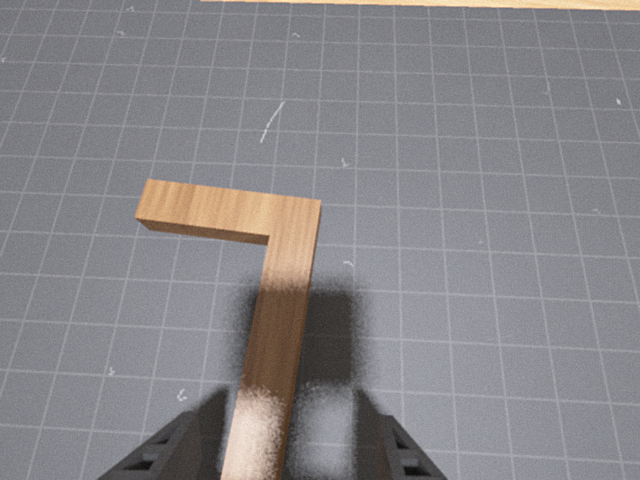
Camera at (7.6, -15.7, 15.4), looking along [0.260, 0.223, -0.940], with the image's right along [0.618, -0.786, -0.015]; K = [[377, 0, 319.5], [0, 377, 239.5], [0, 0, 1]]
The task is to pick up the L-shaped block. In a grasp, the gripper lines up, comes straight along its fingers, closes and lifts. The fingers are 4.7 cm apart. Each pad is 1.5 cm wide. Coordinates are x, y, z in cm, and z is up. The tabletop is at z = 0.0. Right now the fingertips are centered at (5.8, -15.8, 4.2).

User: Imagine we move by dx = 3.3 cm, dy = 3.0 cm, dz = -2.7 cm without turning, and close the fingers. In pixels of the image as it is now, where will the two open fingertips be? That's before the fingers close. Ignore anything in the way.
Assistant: (225, 292) and (351, 294)

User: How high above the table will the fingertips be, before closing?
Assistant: 1.5 cm

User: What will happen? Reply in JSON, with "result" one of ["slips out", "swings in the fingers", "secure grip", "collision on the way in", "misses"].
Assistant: {"result": "secure grip"}

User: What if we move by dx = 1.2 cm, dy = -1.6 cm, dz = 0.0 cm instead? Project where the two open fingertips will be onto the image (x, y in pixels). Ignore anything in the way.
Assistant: (275, 439) and (453, 442)

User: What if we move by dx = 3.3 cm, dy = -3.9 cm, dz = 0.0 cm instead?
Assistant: (392, 428) and (571, 432)
